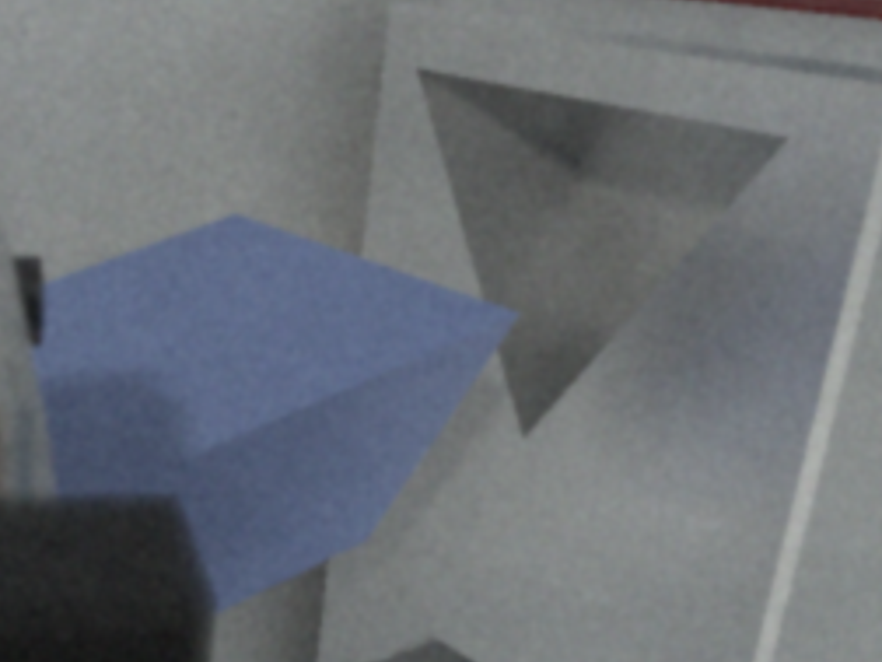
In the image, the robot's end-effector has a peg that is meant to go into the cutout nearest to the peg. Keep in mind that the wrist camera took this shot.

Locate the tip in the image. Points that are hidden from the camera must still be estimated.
(369, 356)
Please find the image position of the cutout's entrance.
(559, 219)
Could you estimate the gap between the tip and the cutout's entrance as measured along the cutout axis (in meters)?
0.0231 m
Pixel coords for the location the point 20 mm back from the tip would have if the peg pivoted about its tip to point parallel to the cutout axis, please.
(198, 396)
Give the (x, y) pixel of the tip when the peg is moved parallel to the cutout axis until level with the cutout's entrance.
(540, 315)
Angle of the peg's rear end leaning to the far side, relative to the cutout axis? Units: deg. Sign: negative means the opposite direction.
4.3
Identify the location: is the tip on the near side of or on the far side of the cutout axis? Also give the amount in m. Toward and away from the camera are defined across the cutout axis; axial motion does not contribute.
far side, 0.0046 m
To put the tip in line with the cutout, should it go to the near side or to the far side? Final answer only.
near side
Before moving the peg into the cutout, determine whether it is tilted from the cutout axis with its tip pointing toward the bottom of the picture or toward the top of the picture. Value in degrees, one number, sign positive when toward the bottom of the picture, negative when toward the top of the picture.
-8.3
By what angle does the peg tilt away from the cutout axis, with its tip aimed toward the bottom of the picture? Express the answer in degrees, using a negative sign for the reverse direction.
-8.3
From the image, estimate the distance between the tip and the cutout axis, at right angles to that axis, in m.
0.0100 m
